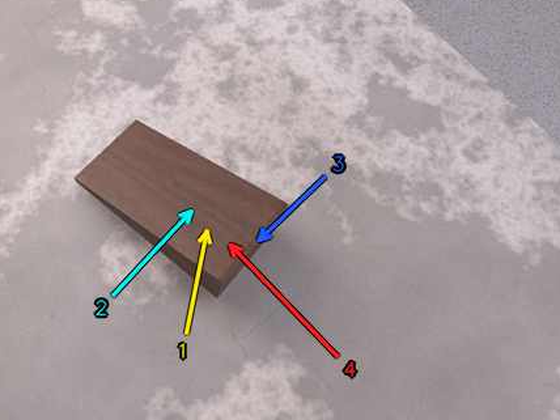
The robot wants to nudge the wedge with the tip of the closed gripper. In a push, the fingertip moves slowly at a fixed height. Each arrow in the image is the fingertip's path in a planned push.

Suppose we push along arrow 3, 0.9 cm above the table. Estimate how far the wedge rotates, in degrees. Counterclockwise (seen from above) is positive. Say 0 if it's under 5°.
-17
